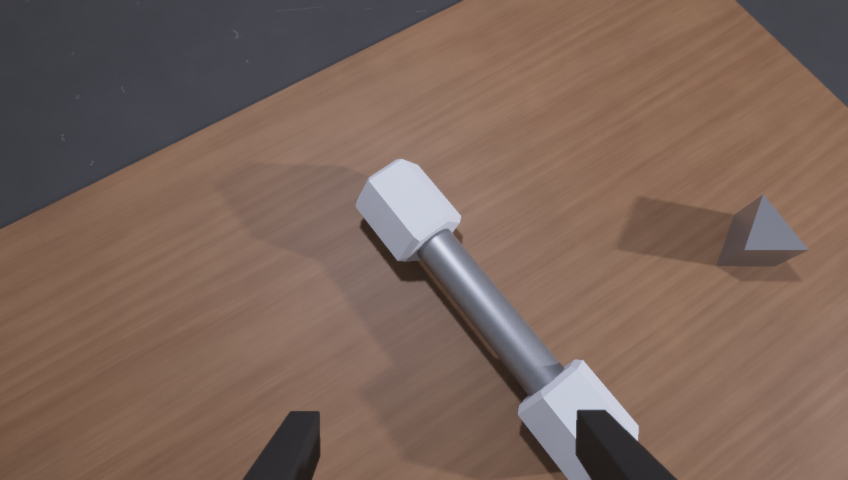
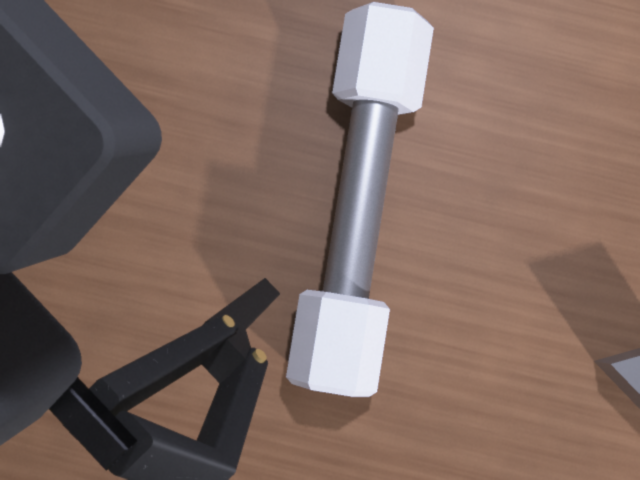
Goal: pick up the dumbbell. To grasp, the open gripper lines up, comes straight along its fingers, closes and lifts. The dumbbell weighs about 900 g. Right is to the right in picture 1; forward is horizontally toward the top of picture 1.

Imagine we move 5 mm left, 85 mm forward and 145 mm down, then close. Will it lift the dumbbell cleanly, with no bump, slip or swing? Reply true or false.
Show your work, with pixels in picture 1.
Open fingertips: [361, 281] and [483, 281]
Their height above the table: 12 mm
Way in: a finger hits the dumbbell at [490, 300].
Answer: false

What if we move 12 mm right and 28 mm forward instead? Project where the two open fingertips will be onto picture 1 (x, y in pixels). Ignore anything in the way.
[366, 333] and [605, 333]

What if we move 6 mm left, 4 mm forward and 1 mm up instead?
[297, 418] and [552, 416]

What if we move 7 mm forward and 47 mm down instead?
[342, 415] and [537, 414]
